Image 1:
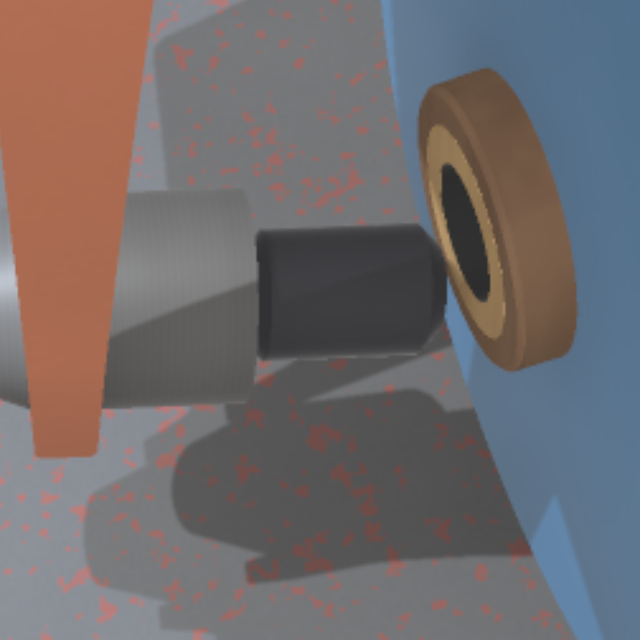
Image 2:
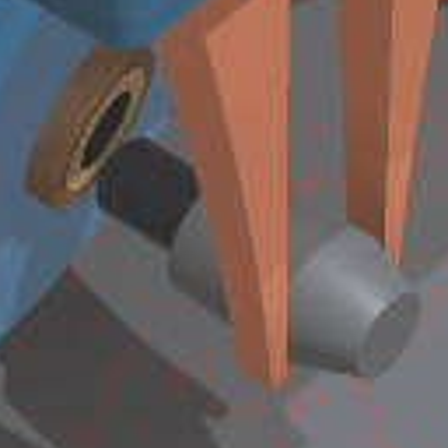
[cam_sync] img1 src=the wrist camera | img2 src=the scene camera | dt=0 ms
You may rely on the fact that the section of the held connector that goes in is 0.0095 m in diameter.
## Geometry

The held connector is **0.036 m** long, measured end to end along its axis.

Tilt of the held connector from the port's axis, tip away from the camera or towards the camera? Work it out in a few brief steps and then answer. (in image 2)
If it were straight, the held connector would be seen about 77° from end-on
It's seen about 61° from end-on
Its tail end leans 77 - 61 = 16° towards the camera, so its tip points away from the camera
Final answer: away

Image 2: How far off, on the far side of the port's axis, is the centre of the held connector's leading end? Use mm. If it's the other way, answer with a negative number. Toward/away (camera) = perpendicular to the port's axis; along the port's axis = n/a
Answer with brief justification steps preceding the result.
Image 2: tip at (116, 169), port at (105, 129)
Image 1: tip at (433, 288), port at (464, 233)
Let g be the gap along the axis, d the offset away from image 2's camera, and s the offset downward in image 2
s ≈ 3.1 mm
In image 2 it looks 3.1 mm out along the axis: 0.97 g + 0.23 d = 3.1
In image 1 it looks 3.1 mm across the axis (down is positive): 0.94 d - 0.35 s = 3.1
Solving: g = 2.1 mm, d = 4.5 mm
Final answer: 4.5
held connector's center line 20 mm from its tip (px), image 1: (158, 300)
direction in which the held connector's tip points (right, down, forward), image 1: [1.00, -0.04, 0.00]
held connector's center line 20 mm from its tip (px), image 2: (262, 258)
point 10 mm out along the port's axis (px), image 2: (186, 176)
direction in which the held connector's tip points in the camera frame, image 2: [-0.63, -0.42, 0.65]
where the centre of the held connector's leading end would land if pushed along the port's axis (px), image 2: (99, 159)
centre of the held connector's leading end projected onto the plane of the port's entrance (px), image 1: (462, 279)
